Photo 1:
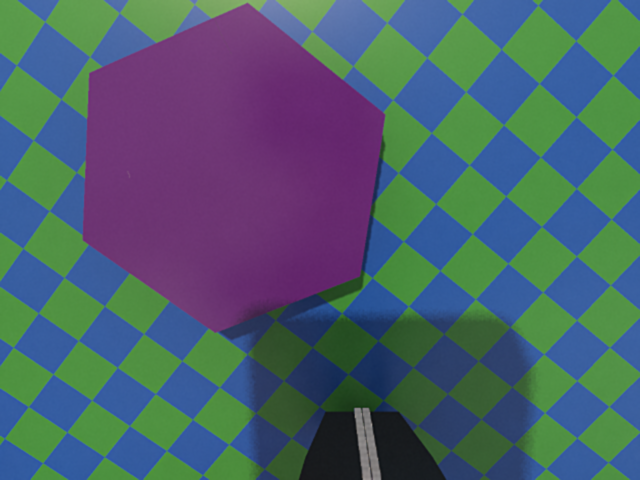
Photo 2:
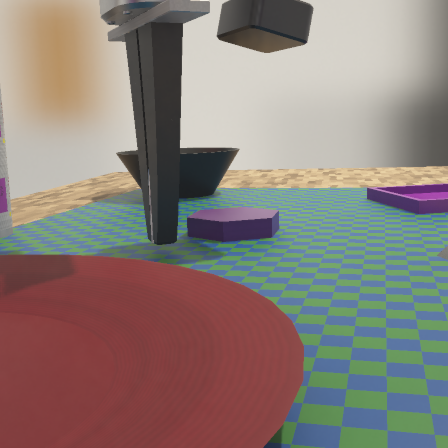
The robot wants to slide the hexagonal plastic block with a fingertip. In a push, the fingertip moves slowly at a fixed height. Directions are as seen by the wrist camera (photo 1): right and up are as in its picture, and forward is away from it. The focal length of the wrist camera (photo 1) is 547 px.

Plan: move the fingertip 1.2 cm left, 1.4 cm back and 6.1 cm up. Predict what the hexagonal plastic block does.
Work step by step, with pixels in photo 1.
The push goes from [361, 430] to [309, 159].
In photo 1, it goes mostly up.
The center of mass is at [235, 175].
The push's line passes right of the center of mass.
Pushing up, right of the center of mass, turns it counterclockwise.
Answer: It slides, and turns counterclockwise by about 20° (seen from above).
